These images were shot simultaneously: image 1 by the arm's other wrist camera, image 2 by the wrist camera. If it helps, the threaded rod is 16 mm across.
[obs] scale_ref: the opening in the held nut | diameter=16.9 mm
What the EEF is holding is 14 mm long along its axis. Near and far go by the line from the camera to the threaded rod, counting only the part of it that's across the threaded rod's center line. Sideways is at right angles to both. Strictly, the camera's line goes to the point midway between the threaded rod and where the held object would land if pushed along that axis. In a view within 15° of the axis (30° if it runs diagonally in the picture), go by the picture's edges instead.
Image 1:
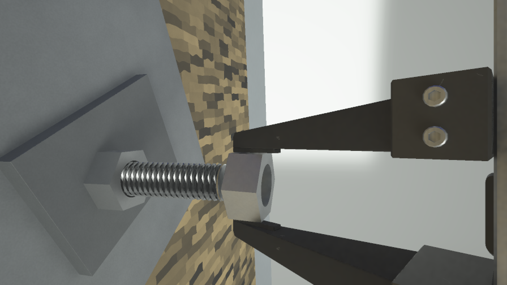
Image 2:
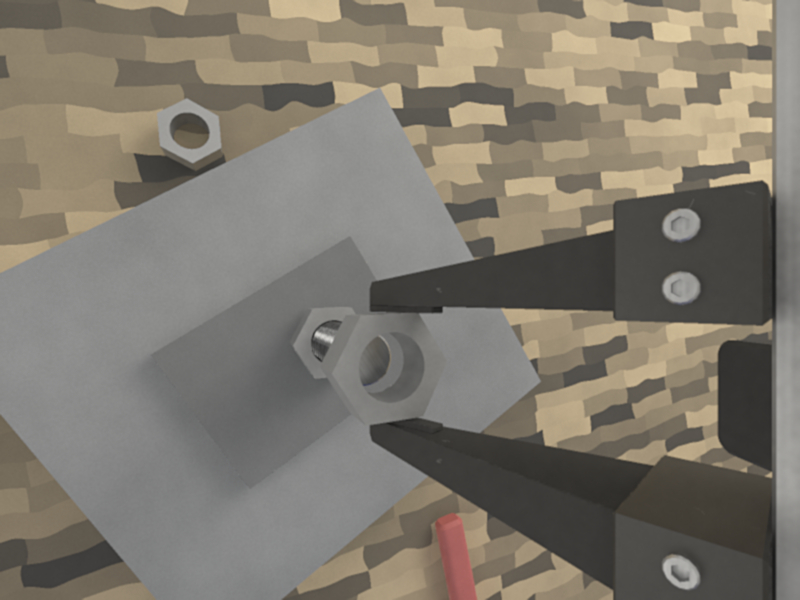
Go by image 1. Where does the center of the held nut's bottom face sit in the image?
(234, 182)
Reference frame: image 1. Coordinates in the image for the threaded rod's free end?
(225, 182)
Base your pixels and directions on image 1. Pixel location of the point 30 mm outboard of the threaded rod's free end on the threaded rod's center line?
(297, 185)
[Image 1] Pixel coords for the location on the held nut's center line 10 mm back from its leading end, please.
(258, 184)
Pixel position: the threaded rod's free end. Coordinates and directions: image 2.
(365, 358)
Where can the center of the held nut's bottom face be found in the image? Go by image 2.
(374, 361)
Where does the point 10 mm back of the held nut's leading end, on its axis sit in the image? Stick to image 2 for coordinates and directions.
(387, 365)
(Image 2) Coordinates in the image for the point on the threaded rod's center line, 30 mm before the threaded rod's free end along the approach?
(402, 377)
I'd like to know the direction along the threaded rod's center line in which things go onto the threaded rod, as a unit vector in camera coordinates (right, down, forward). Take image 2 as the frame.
[-0.34, 0.00, 0.94]
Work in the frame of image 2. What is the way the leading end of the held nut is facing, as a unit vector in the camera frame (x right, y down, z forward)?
[-0.38, 0.03, 0.93]
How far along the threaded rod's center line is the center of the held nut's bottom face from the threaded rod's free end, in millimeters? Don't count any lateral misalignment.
4.6 mm
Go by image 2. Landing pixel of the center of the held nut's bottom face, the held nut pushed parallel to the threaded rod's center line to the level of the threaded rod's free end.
(369, 358)
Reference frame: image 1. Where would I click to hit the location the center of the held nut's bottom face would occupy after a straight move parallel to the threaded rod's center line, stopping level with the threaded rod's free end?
(224, 182)
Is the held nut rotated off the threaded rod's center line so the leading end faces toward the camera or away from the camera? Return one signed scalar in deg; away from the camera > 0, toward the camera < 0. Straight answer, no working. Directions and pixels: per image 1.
2.0
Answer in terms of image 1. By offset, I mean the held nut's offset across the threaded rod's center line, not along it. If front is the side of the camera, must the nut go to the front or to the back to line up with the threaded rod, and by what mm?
To the back, 1.3 mm.
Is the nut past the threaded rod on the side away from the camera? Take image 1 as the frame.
No
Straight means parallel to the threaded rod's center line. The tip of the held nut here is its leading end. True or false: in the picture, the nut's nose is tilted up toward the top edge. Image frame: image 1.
True
